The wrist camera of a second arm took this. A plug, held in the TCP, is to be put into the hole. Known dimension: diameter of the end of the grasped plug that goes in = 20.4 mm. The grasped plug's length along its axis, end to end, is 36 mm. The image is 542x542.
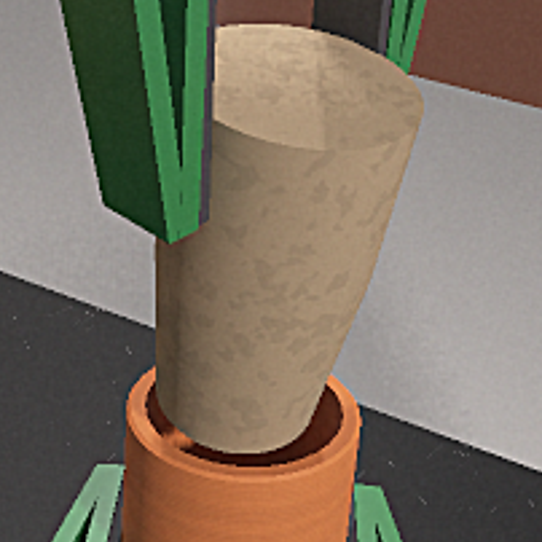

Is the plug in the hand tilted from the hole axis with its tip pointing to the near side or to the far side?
far side
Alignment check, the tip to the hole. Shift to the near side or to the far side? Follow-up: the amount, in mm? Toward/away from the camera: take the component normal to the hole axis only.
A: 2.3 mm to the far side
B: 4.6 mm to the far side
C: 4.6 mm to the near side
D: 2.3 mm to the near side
A
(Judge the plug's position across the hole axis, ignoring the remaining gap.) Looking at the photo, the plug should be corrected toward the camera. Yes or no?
No
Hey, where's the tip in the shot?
[235, 392]
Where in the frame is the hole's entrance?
[244, 405]
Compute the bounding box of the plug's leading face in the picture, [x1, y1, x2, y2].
[156, 338, 313, 453]
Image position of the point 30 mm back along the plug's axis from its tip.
[286, 144]
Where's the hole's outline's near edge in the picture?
[240, 466]
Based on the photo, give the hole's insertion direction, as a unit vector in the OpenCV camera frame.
[-0.08, 0.94, 0.33]
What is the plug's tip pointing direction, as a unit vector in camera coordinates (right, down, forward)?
[-0.17, 0.85, 0.51]
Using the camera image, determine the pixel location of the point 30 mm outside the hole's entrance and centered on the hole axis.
[266, 135]
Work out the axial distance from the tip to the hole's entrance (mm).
2.9 mm
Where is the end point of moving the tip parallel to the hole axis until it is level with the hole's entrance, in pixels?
[233, 417]
